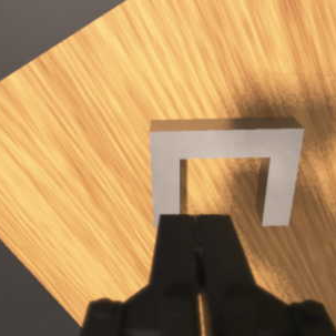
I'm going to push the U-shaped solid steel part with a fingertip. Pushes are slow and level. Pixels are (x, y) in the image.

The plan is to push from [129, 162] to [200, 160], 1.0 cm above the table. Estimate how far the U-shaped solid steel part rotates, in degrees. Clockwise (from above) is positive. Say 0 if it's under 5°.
0
